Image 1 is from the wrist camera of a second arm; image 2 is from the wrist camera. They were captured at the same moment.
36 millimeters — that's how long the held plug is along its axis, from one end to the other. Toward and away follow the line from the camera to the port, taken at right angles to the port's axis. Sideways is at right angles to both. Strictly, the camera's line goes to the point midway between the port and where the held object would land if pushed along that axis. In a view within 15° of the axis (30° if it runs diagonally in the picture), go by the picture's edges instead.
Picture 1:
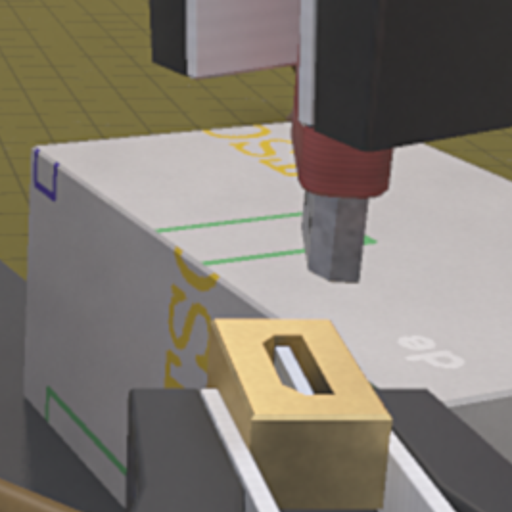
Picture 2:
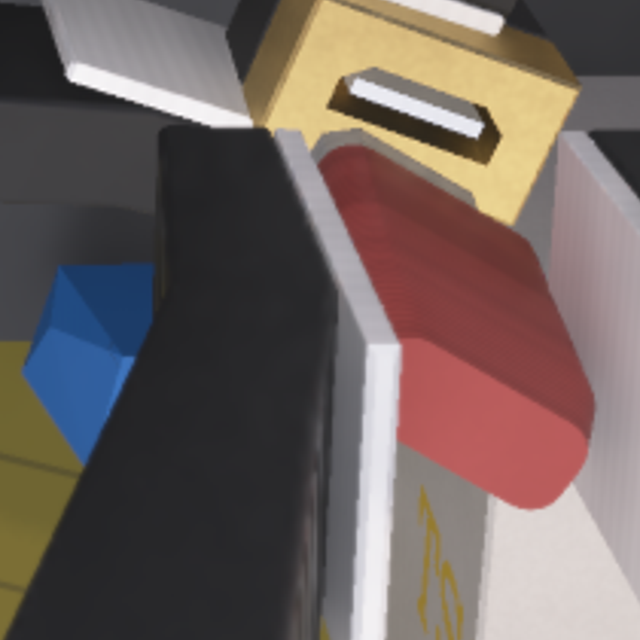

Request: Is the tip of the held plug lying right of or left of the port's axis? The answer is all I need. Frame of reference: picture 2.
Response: left

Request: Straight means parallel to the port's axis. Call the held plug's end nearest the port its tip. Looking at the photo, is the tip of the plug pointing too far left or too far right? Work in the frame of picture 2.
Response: It's pointing too far right.

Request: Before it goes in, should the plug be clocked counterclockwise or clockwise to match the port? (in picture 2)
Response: counterclockwise

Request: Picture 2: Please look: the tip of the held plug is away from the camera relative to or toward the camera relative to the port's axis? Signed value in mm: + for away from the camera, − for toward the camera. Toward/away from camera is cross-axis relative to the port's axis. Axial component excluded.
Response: -2

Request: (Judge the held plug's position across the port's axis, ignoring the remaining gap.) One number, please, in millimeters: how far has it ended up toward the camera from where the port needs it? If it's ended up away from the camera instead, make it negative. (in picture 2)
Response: +2 mm

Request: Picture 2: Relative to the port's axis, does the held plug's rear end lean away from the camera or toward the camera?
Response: toward

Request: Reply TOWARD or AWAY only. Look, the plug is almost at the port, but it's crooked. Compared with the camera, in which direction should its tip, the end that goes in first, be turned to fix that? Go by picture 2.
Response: TOWARD
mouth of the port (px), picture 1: (294, 363)
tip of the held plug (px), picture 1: (327, 251)
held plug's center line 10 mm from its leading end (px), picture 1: (338, 155)
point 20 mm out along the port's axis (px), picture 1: (309, 176)
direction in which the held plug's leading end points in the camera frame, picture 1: [0.00, 0.93, 0.37]
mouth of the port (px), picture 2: (418, 112)
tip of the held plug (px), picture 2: (399, 182)
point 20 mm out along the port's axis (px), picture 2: (472, 221)
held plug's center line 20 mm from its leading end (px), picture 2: (434, 302)
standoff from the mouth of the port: 14 mm
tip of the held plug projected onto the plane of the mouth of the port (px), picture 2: (367, 110)
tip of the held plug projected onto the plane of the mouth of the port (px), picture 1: (316, 380)
